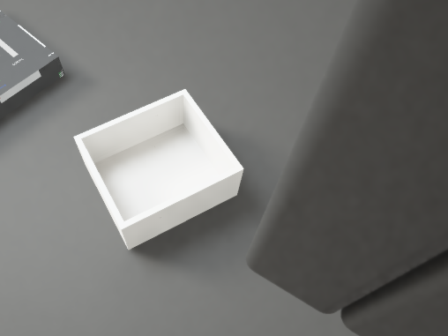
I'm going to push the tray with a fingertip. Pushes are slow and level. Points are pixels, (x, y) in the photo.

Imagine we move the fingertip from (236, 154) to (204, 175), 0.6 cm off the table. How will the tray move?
It slides, and turns clockwise by about 10° (seen from above).
